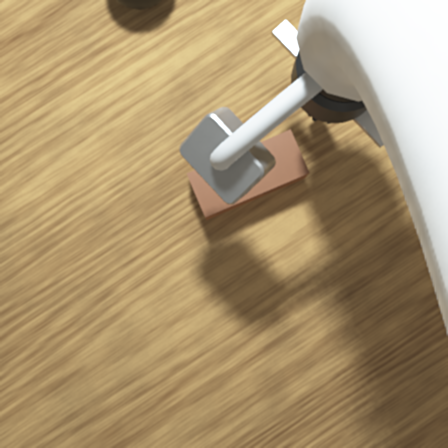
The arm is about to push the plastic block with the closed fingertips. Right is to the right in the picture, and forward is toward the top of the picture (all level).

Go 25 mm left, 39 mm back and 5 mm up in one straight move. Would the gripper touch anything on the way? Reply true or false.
true
